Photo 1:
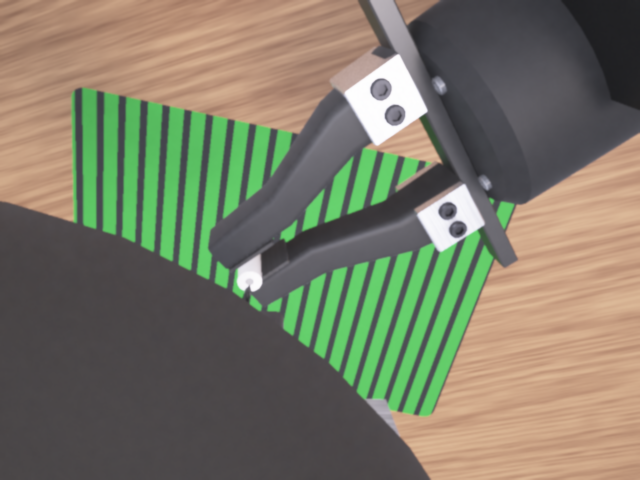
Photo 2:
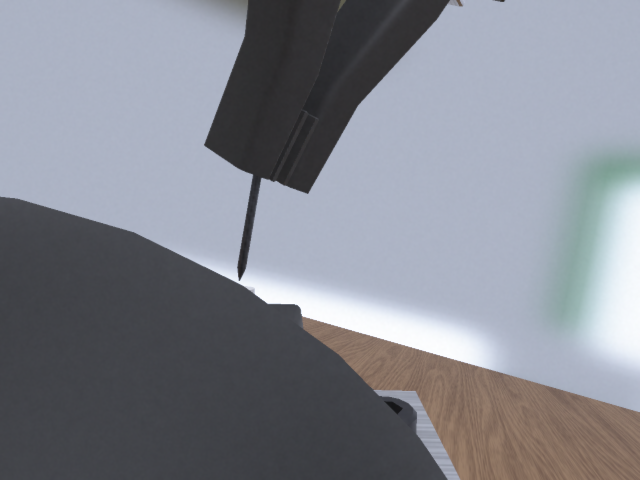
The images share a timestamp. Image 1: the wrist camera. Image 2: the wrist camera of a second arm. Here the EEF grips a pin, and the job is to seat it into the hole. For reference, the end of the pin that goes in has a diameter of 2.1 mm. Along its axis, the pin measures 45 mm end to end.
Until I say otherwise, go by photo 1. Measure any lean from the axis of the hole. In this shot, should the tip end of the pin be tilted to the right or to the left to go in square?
It should be tilted to the left.
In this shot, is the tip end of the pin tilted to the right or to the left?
It's tilted to the right.
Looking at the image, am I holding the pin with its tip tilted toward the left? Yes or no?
No
